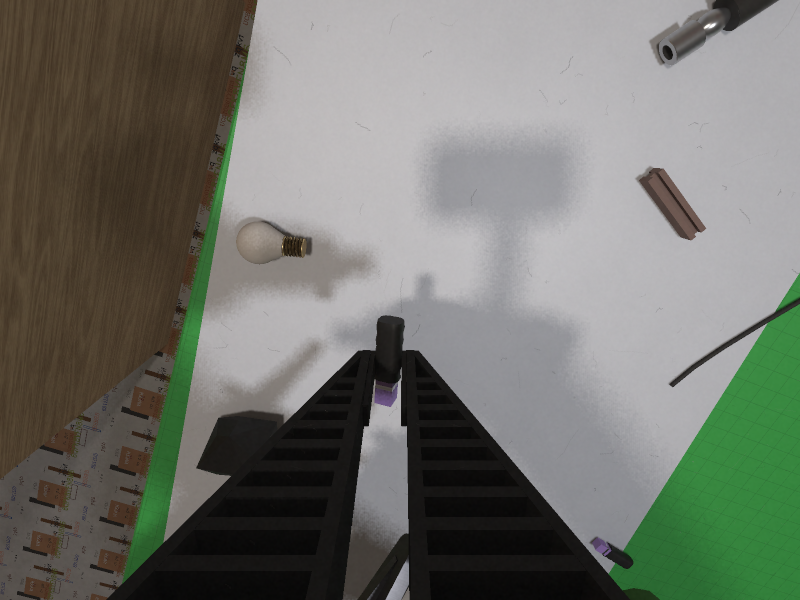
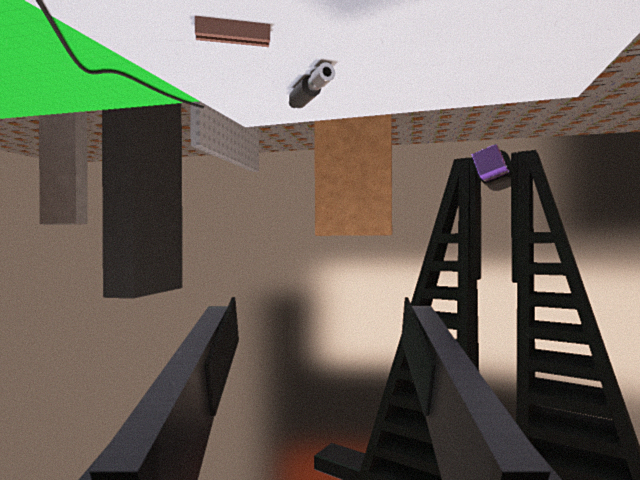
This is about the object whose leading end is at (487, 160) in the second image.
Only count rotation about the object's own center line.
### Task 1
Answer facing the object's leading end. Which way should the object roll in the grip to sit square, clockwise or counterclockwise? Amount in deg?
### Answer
clockwise, 19°
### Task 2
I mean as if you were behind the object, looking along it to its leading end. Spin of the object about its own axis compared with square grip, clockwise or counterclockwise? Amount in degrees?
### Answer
clockwise, 19°
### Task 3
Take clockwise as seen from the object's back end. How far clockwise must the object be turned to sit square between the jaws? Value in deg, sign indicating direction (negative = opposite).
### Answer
-19
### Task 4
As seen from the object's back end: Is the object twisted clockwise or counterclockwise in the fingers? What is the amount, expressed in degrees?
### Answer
clockwise, 19°
